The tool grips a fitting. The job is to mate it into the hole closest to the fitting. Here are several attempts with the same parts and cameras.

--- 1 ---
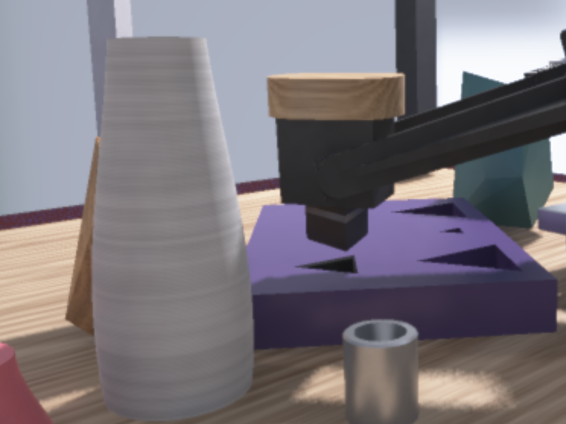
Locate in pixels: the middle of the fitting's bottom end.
(340, 241)

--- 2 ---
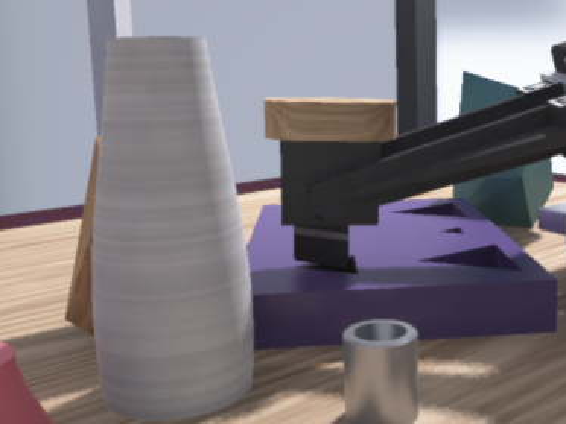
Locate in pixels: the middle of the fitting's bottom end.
(329, 260)

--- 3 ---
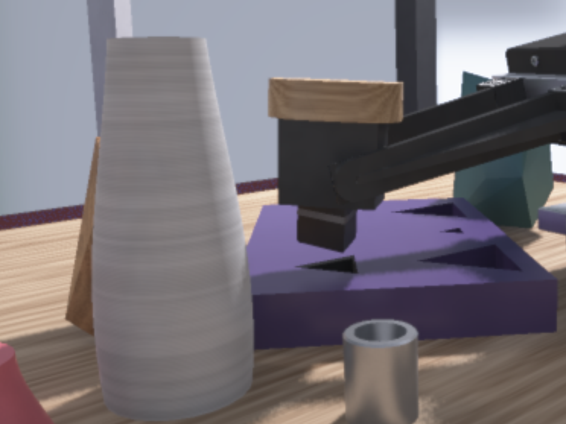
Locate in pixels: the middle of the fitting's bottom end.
(332, 244)

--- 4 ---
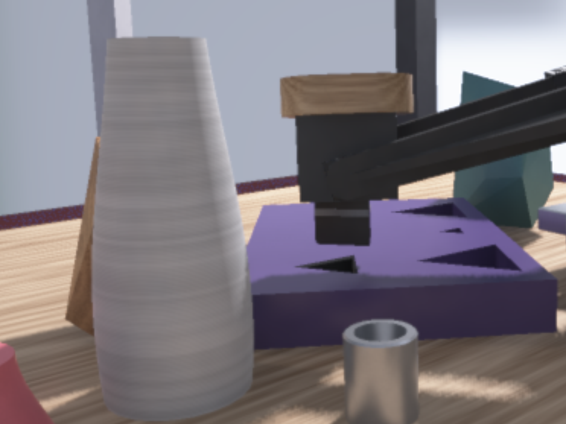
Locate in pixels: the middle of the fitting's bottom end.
(352, 242)

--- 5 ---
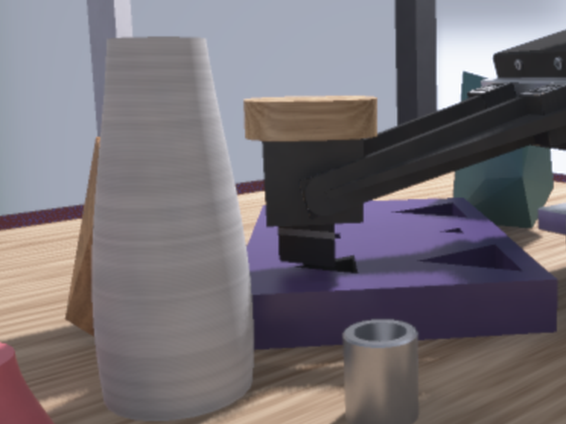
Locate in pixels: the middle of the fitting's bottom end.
(315, 259)

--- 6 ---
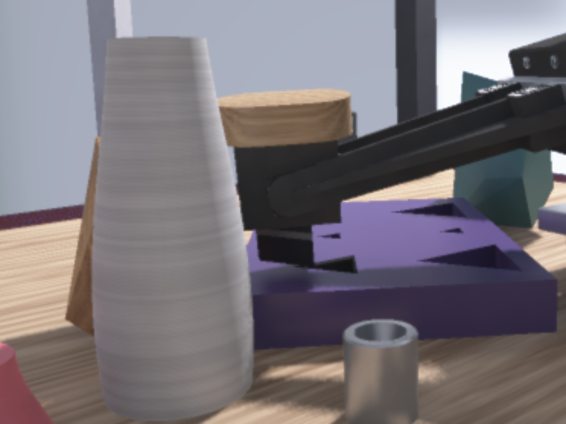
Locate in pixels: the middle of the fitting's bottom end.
(295, 257)

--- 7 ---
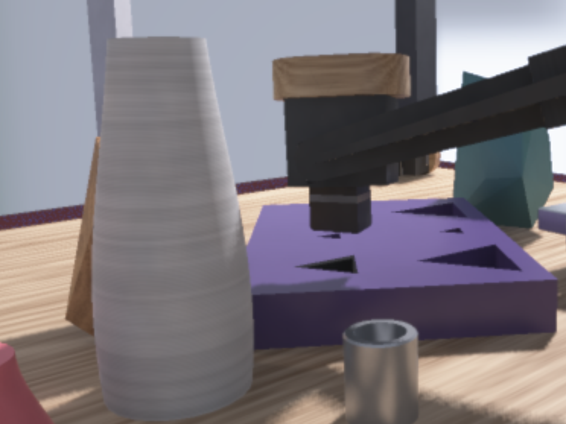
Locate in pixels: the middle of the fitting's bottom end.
(346, 230)

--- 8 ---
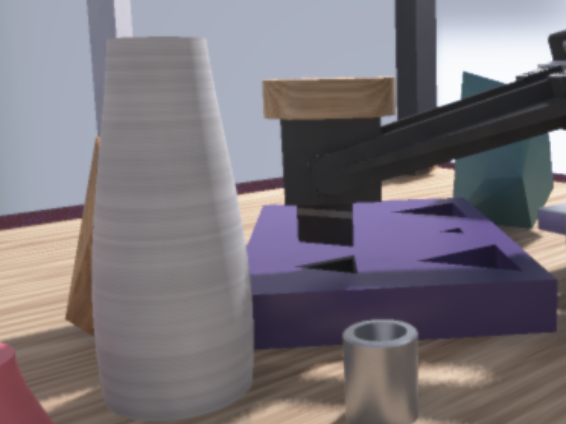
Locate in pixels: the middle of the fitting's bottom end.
(334, 240)
